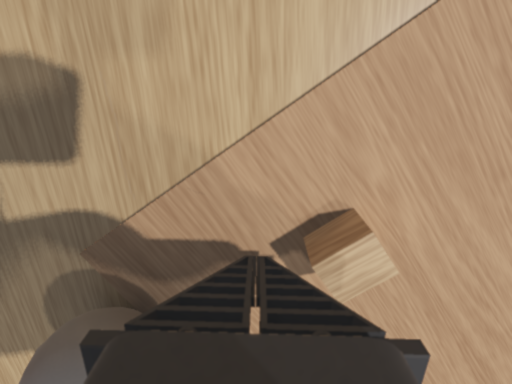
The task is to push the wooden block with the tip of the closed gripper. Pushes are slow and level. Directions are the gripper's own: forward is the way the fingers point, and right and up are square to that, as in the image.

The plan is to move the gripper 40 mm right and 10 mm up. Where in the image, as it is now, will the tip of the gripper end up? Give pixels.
[349, 241]

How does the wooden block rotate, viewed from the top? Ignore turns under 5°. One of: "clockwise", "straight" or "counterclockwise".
clockwise

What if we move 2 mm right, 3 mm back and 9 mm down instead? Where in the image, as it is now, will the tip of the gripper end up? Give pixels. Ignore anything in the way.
[260, 282]

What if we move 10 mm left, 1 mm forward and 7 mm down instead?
[234, 270]

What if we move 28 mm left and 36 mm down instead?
[197, 321]

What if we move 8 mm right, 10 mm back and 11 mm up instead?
[276, 249]

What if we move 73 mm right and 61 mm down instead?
[395, 365]
